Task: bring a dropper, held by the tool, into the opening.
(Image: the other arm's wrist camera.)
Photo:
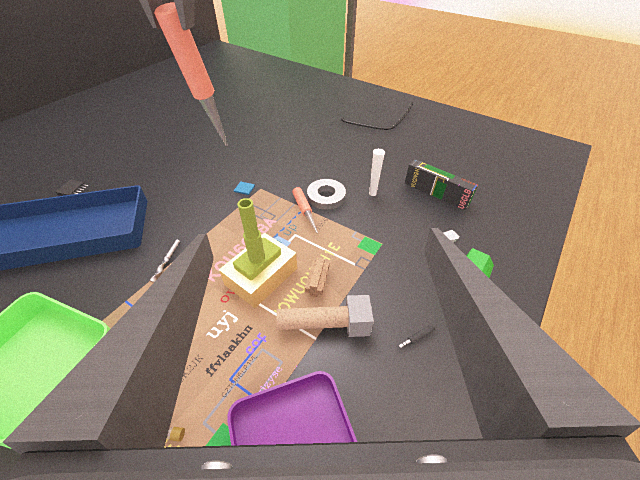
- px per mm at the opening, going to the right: 1.1
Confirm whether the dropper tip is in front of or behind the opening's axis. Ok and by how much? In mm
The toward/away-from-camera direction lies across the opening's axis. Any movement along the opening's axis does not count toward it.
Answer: in front, 10.6 mm
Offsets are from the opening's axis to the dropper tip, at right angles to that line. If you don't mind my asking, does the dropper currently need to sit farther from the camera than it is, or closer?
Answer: farther
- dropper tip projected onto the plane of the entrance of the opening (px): (242, 211)
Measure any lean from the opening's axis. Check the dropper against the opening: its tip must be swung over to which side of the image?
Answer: Left
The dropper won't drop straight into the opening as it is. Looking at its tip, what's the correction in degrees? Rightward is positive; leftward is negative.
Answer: -9°
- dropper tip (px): (226, 145)
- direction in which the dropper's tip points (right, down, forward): [0.13, 0.57, 0.81]
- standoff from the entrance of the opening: 70.4 mm
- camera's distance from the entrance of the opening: 33.1 cm
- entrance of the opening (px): (245, 203)
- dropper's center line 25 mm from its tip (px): (214, 117)
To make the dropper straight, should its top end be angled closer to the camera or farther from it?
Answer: It should be angled farther from the camera.
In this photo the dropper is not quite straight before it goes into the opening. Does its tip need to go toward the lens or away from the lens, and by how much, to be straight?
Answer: Toward the lens, 4°
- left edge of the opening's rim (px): (239, 204)
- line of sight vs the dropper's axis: 55°
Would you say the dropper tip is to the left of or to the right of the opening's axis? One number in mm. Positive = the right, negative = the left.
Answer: -4.5
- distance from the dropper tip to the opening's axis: 11.5 mm
